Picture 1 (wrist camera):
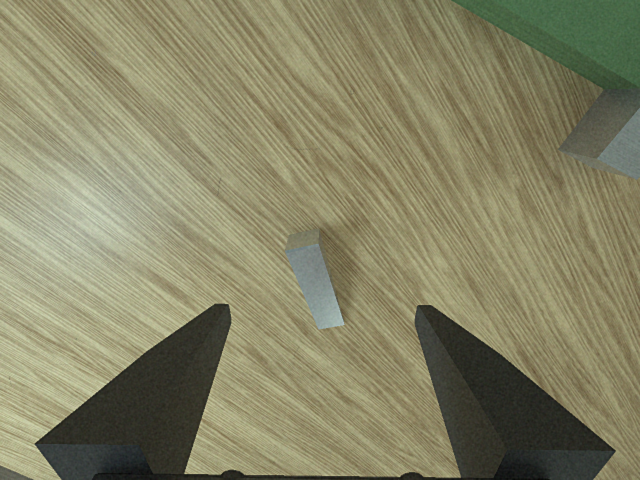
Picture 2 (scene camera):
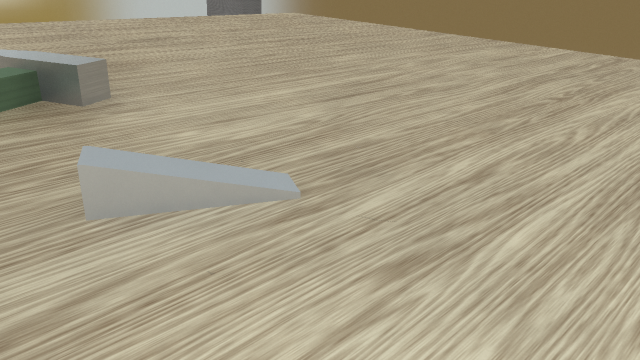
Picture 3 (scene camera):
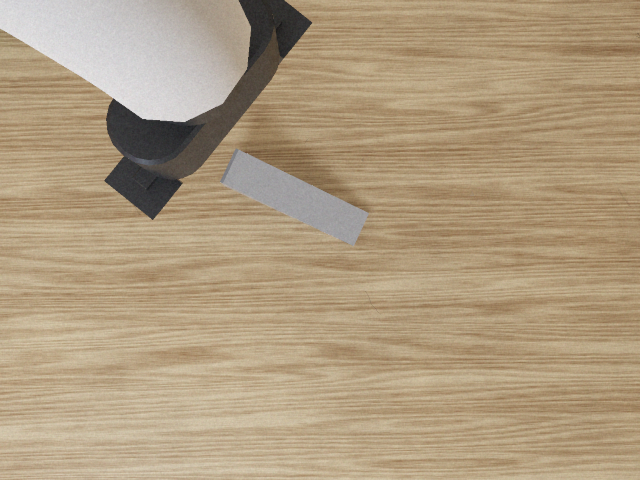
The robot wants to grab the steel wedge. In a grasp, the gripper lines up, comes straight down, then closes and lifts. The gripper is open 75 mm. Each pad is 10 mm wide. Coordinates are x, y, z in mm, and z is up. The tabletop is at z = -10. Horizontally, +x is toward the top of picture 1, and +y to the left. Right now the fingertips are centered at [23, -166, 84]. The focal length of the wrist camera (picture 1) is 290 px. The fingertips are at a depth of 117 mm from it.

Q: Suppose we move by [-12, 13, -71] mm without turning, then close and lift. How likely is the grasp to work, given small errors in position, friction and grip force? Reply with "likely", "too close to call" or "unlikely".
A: too close to call
